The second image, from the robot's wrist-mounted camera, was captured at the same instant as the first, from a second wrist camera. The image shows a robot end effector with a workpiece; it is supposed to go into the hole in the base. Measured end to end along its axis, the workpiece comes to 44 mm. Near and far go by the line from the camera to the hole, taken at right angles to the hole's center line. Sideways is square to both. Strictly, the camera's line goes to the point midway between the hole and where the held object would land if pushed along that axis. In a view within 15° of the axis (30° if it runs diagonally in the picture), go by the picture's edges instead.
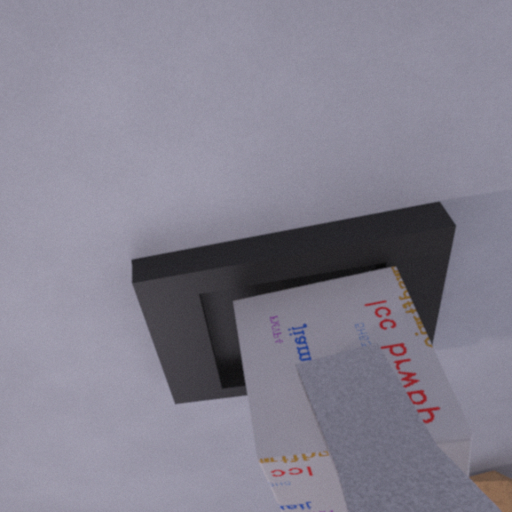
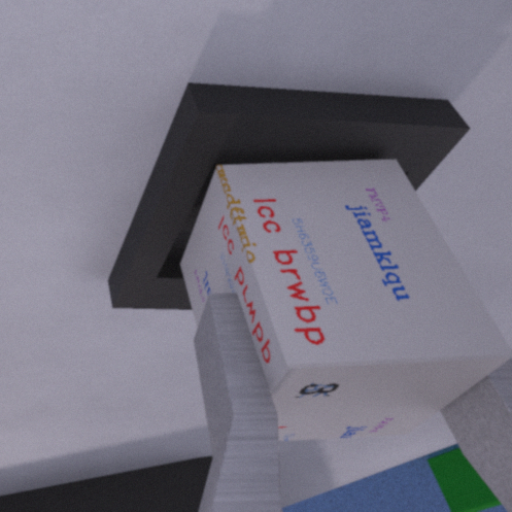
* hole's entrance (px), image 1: [293, 334]
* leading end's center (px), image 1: [320, 328]
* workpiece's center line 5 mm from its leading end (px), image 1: [324, 343]
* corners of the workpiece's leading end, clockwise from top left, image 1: [235, 300], [393, 266], [399, 355], [263, 377]
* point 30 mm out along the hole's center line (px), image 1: [321, 433]
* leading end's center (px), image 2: [277, 214]
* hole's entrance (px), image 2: [271, 229]
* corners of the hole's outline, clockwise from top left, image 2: [214, 162], [408, 172], [316, 282], [156, 278]
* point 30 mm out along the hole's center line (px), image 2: [318, 345]
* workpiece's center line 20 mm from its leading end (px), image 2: [308, 291]
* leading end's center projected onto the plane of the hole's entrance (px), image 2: [276, 211]
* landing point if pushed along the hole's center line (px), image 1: [319, 326]
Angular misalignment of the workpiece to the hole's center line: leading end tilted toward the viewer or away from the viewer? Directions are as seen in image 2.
toward
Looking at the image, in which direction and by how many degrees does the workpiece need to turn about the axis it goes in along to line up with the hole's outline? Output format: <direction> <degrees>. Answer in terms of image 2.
clockwise 6
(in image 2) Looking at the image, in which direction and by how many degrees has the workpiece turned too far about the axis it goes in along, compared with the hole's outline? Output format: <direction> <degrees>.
counterclockwise 6
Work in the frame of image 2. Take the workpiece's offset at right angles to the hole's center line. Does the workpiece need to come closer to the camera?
No.
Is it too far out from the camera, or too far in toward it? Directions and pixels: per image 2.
Too far in toward the camera, 7 mm.
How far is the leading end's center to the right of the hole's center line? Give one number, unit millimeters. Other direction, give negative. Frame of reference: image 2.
+3
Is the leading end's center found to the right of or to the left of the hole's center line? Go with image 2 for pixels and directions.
right
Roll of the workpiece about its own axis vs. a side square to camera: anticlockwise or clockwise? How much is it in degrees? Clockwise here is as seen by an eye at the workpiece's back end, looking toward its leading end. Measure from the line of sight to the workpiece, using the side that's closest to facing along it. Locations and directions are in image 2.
29° clockwise
